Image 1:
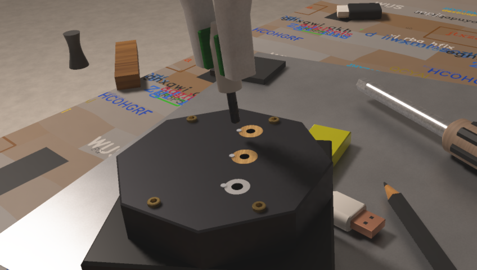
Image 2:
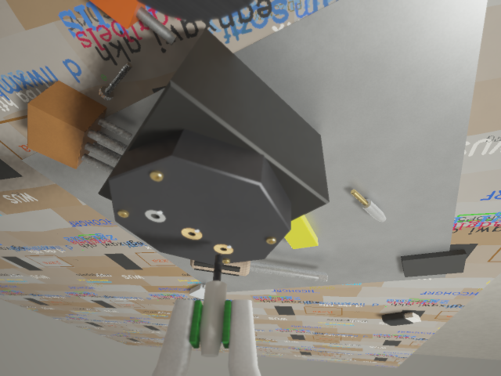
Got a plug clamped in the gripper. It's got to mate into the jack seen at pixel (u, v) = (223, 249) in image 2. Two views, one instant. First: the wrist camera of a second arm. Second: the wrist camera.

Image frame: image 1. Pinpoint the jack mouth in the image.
(250, 131)
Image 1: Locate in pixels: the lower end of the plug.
(235, 122)
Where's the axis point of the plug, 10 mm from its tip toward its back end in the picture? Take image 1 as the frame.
(231, 98)
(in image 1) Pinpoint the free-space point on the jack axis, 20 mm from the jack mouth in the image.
(248, 85)
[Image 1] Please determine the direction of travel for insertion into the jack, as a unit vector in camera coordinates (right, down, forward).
[0.06, 0.86, 0.51]
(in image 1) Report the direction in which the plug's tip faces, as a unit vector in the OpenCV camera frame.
[0.15, 0.88, 0.45]
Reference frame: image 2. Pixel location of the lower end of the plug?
(219, 255)
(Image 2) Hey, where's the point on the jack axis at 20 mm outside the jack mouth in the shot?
(215, 289)
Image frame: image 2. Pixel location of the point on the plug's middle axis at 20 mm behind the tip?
(214, 299)
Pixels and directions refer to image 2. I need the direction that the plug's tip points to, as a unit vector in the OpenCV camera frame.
[0.00, -0.73, 0.69]
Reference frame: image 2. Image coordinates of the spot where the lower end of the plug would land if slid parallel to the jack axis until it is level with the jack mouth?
(221, 242)
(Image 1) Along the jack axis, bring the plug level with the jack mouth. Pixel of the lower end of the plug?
(236, 136)
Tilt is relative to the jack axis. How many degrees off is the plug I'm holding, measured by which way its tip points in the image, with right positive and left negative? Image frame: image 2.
-6°
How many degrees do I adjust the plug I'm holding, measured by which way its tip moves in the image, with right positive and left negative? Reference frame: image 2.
6°
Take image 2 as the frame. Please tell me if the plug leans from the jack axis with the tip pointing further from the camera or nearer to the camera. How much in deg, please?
further, 3°
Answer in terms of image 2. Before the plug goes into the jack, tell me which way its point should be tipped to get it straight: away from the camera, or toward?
Toward
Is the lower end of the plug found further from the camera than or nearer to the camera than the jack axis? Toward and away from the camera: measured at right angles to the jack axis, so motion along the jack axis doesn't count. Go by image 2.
nearer
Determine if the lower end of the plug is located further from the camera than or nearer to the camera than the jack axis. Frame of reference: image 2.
nearer
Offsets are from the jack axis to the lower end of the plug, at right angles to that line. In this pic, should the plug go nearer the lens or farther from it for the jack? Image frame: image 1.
Farther
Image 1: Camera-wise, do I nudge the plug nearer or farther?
farther
